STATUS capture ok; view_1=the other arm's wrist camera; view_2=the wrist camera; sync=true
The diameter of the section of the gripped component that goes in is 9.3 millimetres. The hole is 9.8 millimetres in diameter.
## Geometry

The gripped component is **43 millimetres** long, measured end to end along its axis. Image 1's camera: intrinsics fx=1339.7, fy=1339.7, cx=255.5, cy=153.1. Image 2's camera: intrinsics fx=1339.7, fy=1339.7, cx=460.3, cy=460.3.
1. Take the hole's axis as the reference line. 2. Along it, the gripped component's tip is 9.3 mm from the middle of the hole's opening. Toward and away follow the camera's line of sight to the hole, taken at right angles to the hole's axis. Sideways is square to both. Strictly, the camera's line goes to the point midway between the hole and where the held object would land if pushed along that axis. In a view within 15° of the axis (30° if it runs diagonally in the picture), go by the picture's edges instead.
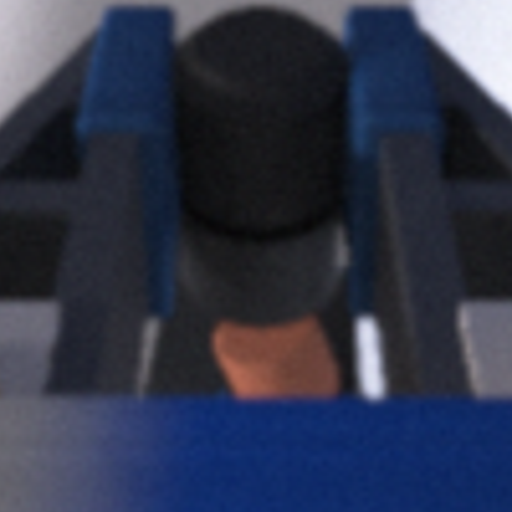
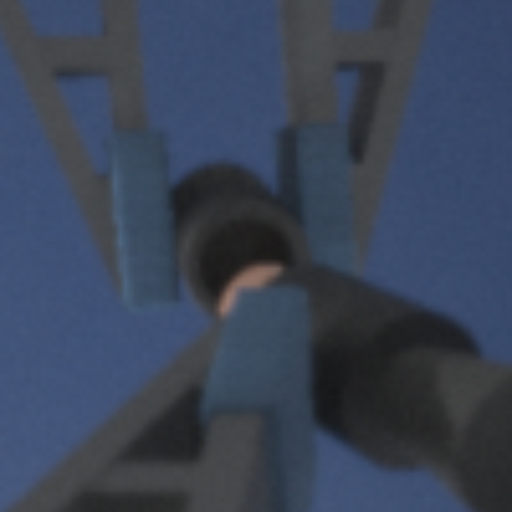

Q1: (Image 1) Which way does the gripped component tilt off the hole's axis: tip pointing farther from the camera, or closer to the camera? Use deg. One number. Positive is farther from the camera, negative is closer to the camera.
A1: 1
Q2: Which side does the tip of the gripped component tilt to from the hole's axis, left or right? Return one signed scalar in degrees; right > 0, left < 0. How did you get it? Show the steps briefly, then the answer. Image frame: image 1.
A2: Tip at [263, 326]
10 mm back along its center line: [293, 395]
If it were straight, that would be at [263, 396]
The difference has a component of 30.3 px right
At about 10.55 px/mm, that's 30.3 / 10.55 = 2.9 mm
Its back end leans asin(2.9 / 10) = 17° that way, so its tip points left
So: -17
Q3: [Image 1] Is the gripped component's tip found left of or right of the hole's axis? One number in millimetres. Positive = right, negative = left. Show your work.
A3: Tip at [263, 326], hole at [260, 273]
Gap along the axis ≈ 9.3 mm
Pushed straight in, it lands at [263, 253]
Its miss has a component of 2.1 px right
Scale that way ≈ 11.79 px/mm
Offset = 2.1 / 11.79 = 0.2 mm
So: 0.2
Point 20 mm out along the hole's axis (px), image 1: [261, 420]
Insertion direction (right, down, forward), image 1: [0.00, -0.75, -0.66]
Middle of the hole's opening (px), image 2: [248, 266]
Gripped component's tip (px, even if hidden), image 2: [264, 312]
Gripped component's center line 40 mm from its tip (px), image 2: [498, 436]
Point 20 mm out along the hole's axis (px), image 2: [277, 321]
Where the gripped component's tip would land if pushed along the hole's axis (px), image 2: [251, 287]
